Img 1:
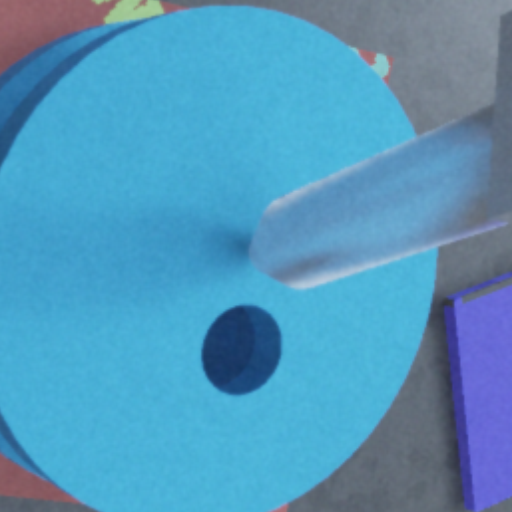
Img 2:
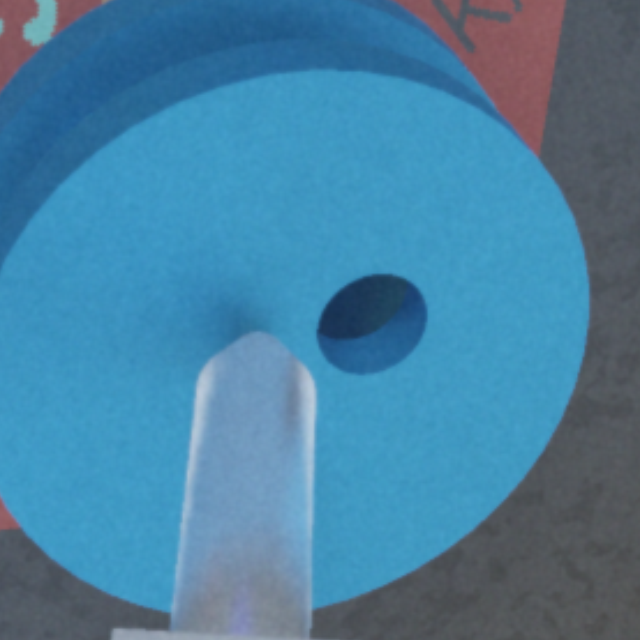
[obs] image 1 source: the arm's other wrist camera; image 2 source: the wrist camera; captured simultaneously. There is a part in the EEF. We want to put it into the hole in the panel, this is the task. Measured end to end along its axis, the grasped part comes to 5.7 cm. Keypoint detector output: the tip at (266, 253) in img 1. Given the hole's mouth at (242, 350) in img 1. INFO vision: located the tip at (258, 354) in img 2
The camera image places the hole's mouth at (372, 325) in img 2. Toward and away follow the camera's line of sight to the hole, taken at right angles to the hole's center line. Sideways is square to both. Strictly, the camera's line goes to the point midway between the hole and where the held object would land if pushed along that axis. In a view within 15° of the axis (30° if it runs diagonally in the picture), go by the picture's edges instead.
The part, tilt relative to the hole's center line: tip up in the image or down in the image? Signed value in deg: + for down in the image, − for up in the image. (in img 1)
16

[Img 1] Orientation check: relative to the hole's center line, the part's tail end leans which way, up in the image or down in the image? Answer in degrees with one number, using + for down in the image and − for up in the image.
-16
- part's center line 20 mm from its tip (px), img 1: (387, 207)
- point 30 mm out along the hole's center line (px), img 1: (415, 396)
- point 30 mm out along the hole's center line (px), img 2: (490, 541)
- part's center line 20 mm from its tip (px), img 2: (248, 503)
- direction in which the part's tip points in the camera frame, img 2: [0.00, -0.71, 0.70]
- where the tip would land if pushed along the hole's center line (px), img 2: (253, 342)
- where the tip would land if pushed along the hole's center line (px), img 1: (258, 252)
